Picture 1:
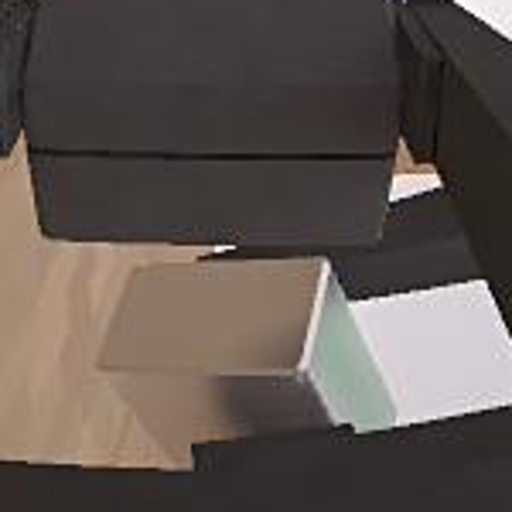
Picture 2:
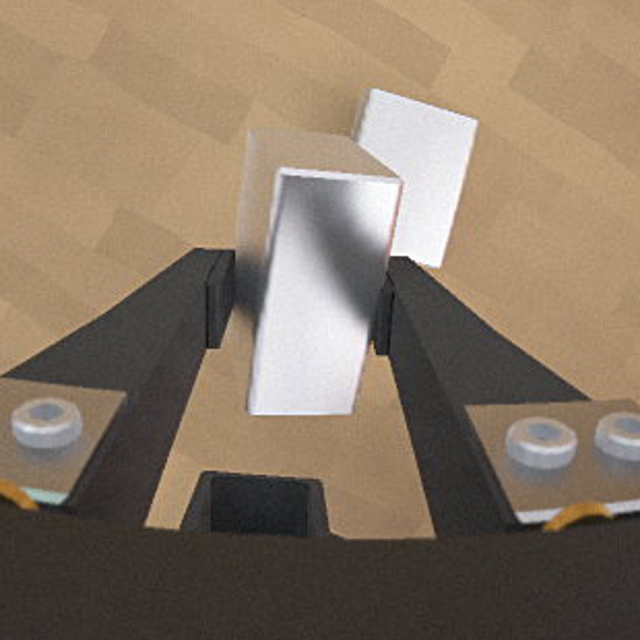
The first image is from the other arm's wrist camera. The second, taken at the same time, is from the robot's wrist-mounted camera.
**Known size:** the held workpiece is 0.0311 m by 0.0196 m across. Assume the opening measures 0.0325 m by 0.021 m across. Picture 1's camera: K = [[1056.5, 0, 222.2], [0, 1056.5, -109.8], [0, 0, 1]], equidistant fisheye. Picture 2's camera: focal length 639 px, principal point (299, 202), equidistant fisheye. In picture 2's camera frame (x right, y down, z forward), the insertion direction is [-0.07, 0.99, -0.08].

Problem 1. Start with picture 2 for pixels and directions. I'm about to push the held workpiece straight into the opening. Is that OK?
No. Tilt the held workpiece's back end 4 degrees left and 21 degrees away from the camera, pivoting on its leading end. Roll it 14 degrees clockwise, as seen from its back end. Move the held workpiece 3 mm left. Then slide it straight in.
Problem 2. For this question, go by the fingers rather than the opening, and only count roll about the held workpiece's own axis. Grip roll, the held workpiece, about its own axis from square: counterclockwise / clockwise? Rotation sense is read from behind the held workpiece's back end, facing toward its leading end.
Counterclockwise
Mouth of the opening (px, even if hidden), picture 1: (211, 159)
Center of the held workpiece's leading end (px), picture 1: (209, 313)
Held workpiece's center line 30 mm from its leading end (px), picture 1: (277, 421)
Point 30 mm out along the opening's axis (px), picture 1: (209, 301)
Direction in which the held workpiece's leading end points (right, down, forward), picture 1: [-0.34, -0.82, -0.45]
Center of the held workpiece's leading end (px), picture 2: (284, 368)
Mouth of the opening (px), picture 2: (258, 507)
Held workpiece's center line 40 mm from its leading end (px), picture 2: (317, 157)
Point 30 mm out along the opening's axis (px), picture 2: (268, 358)
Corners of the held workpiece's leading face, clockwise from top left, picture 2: (227, 328), (313, 331), (353, 414), (247, 415)
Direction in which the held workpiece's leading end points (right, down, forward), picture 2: [-0.14, 0.95, 0.28]
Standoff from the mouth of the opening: 28 mm
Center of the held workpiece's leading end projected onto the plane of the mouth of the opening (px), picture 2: (274, 508)
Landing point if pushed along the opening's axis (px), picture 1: (211, 178)
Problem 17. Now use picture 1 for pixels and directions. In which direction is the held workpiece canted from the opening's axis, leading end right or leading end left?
Left
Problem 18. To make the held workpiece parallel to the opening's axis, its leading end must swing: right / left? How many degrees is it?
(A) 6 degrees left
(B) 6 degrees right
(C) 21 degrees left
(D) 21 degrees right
D
